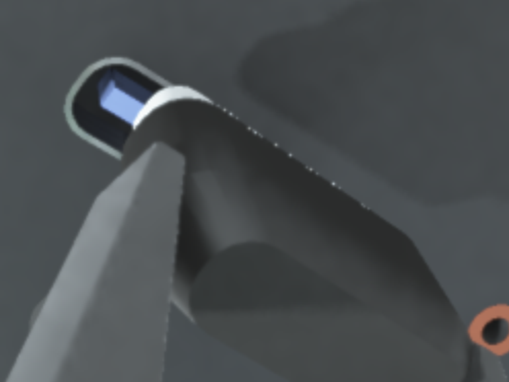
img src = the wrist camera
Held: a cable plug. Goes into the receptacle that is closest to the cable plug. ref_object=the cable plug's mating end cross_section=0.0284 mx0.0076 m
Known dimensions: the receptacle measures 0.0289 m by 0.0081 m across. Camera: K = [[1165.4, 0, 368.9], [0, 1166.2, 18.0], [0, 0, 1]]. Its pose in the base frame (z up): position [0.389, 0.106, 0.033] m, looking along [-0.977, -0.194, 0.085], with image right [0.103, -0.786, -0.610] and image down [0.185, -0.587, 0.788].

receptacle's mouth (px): [201, 155]
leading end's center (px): [264, 183]
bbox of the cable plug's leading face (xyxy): [133, 85, 382, 272]
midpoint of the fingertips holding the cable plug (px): [310, 275]
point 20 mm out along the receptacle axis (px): [237, 253]
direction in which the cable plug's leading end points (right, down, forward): [-0.26, -0.30, 0.92]
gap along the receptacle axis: 0.0086 m
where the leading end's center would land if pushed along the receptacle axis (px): [247, 146]
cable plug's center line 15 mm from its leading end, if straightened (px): [300, 262]

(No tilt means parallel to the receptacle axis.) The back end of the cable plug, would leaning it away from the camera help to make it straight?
Yes

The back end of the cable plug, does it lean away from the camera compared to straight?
No

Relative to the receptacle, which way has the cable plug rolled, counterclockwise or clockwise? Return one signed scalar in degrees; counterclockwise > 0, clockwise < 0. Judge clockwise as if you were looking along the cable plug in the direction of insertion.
-2

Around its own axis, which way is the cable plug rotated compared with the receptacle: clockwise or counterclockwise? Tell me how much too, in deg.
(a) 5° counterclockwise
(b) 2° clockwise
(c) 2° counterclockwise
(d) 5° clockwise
b

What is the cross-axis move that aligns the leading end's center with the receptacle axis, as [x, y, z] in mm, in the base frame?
[0.8, 3.3, 3.3]

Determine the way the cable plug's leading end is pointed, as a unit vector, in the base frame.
[-0.98, 0.20, 0.00]

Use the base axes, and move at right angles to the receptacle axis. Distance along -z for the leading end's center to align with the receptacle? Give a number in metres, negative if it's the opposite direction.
-0.0033

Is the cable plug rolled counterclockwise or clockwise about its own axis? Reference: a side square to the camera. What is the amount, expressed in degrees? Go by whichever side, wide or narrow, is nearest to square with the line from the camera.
31° counterclockwise

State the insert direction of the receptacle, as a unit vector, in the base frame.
[-0.97, 0.24, 0.00]

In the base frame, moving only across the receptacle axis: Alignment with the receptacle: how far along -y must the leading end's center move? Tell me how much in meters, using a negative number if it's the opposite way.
-0.0033

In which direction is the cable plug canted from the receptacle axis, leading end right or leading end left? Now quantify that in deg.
1° right
